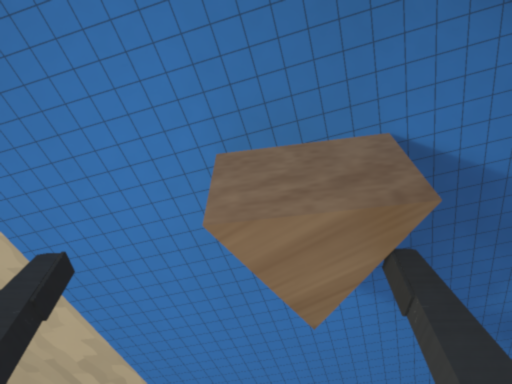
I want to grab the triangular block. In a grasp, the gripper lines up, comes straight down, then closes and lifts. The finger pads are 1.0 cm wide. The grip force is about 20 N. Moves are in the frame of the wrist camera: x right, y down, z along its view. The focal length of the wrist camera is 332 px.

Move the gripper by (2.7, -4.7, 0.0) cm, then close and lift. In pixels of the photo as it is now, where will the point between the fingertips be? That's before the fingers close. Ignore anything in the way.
(311, 115)

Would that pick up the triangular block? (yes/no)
no
